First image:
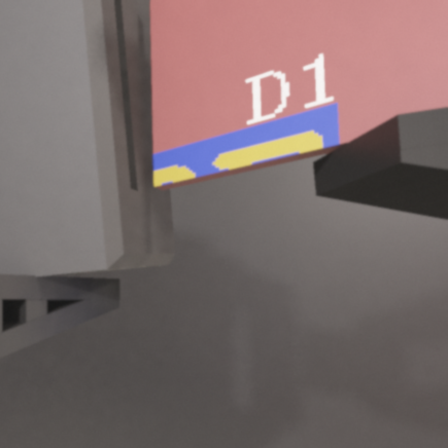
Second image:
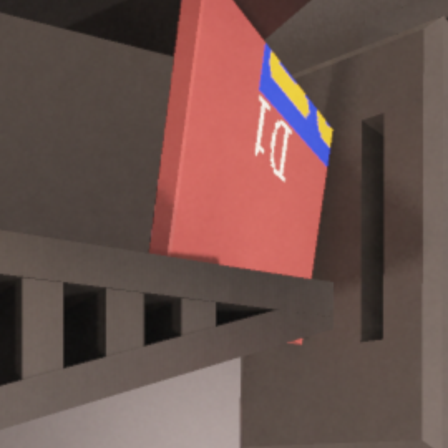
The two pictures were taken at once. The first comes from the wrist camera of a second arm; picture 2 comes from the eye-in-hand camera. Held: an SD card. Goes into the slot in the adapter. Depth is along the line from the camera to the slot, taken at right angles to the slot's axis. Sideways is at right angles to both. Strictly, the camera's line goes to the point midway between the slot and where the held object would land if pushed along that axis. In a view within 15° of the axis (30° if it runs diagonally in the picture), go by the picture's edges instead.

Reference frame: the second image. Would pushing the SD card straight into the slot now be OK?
Not yet. Tilt the SD card's tail end 6° toward the bottom of the picture and 11° further from the camera, pivoting on its leading end. Roll it 9° anticlockwise, as seen from its tail end. Move the SD card 3.9 mm toward the top of the picture and 6.0 mm nearer to the camera. Then guide it straight in.
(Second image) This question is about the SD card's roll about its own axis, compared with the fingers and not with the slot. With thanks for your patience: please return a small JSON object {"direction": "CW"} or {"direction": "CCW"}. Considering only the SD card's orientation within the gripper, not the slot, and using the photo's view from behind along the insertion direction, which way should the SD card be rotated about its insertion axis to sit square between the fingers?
{"direction": "CCW"}
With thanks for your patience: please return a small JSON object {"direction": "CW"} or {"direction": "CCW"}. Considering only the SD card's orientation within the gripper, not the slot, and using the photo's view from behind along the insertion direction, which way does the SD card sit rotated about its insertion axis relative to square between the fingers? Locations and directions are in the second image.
{"direction": "CW"}
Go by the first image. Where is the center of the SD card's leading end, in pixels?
[155, 95]
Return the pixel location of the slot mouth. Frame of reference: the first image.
[125, 83]
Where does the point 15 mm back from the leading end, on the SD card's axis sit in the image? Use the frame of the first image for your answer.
[281, 49]
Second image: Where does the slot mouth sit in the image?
[372, 228]
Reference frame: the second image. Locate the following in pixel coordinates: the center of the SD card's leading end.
[308, 238]
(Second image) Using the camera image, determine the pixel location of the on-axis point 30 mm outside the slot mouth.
[197, 134]
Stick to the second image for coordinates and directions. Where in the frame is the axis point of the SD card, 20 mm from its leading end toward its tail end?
[237, 178]
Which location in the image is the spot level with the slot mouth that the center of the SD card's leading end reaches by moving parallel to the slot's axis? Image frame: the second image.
[315, 241]
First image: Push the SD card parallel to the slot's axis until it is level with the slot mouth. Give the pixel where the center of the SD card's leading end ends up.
[143, 99]
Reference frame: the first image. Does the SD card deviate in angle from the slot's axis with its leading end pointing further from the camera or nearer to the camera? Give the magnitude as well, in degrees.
12° further
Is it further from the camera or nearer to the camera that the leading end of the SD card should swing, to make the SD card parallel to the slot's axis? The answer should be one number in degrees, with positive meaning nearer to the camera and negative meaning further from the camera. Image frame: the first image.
+12
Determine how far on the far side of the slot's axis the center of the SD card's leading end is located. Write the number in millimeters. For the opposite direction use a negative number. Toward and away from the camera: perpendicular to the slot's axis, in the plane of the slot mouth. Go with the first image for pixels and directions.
+6.7
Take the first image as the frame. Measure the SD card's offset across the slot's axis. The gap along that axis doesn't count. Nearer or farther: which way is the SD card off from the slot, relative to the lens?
Farther
